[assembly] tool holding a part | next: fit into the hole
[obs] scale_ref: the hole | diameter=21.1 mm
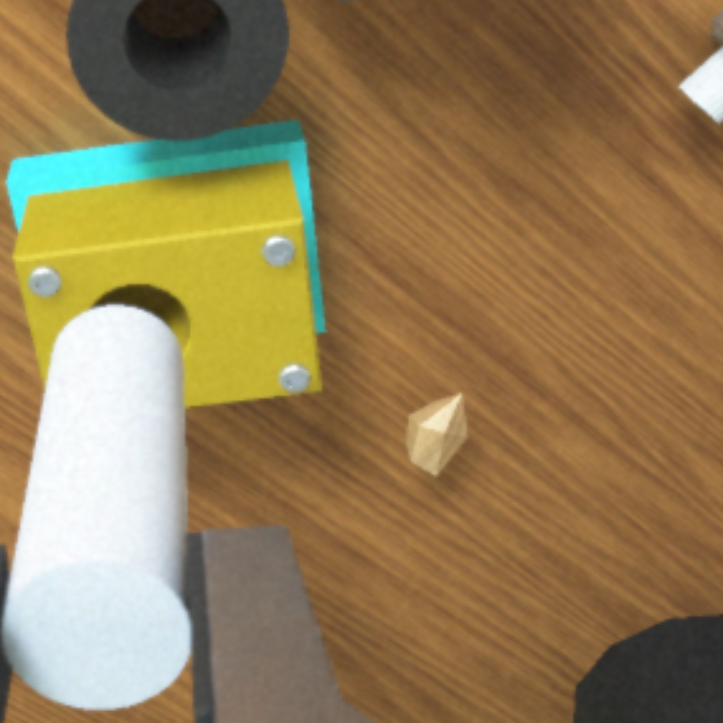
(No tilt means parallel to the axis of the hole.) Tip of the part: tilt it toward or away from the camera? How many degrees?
Toward, 4°
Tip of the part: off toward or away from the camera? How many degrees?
Away, 4°
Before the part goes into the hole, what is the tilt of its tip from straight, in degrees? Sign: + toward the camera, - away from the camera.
-4°
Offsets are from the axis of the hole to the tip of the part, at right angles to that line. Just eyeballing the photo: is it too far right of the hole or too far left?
It's too far left.
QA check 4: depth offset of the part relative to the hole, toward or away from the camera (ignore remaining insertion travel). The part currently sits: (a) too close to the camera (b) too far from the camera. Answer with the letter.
a
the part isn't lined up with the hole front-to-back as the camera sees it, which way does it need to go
back, away from the camera
